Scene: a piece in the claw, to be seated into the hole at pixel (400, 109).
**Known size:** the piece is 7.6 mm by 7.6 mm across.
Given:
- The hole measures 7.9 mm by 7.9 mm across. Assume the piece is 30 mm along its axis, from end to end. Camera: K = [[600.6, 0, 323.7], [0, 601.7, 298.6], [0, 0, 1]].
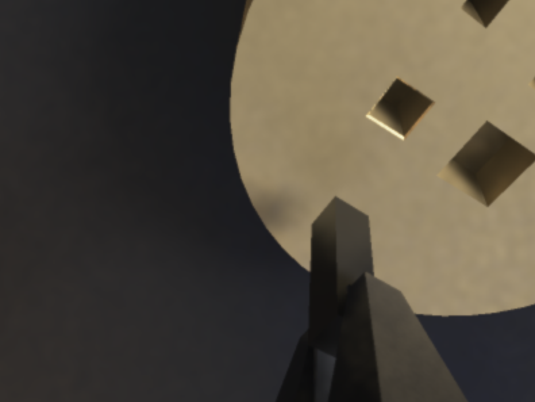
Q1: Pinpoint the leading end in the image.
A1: (339, 220)
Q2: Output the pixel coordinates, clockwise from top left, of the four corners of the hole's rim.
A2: (397, 78), (433, 103), (404, 137), (368, 115)
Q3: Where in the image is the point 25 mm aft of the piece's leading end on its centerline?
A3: (342, 314)
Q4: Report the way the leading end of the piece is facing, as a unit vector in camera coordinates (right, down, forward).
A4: [0.00, -0.68, 0.74]
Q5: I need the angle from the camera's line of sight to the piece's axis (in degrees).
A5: 35 degrees
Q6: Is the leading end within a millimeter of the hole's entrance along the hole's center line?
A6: No
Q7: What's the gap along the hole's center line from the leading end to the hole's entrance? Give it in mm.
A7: 7.8 mm
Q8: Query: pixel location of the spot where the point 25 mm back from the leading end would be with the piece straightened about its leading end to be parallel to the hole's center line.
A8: (347, 317)
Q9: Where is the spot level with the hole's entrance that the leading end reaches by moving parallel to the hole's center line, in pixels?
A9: (338, 195)
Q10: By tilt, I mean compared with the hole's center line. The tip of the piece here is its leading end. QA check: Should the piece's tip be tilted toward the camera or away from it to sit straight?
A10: The tip should be tilted 2° toward the camera.
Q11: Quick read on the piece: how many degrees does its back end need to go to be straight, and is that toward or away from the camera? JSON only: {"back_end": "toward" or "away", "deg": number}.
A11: {"back_end": "away", "deg": 2}
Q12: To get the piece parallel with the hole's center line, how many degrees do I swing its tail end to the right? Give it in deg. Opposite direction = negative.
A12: 1
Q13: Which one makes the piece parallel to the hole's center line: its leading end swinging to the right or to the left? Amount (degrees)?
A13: Left, 1 degree
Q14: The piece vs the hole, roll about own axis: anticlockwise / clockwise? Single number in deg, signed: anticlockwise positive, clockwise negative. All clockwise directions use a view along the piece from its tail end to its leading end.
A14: -1
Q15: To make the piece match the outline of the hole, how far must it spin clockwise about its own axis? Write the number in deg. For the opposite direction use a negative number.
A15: -1
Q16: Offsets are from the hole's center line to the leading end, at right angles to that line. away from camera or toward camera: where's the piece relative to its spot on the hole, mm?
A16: away from camera, 15.5 mm
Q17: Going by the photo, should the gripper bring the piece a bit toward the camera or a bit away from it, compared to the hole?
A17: A bit toward the camera, 15.5 mm.
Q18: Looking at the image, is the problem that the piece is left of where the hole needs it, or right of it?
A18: It's left of it.
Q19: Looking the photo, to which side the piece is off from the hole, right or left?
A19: Left
